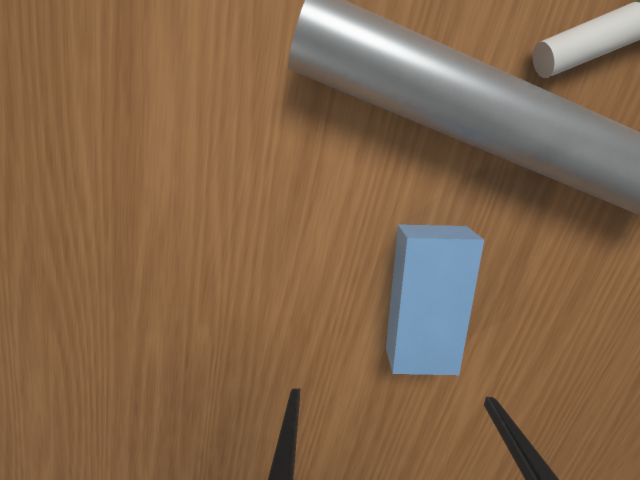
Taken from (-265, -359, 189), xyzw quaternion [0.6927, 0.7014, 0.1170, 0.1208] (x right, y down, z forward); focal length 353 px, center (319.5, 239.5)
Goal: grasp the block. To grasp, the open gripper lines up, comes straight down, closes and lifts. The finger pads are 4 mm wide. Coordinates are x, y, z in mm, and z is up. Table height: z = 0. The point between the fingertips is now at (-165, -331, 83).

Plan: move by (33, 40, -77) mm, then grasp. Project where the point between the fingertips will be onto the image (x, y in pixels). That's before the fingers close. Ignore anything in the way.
(429, 345)

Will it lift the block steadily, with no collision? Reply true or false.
true

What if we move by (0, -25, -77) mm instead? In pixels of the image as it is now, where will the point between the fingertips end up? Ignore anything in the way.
(325, 296)

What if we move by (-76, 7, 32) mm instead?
(476, 230)

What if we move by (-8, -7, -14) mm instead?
(371, 355)

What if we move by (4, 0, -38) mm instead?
(377, 345)

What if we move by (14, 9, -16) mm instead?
(404, 394)
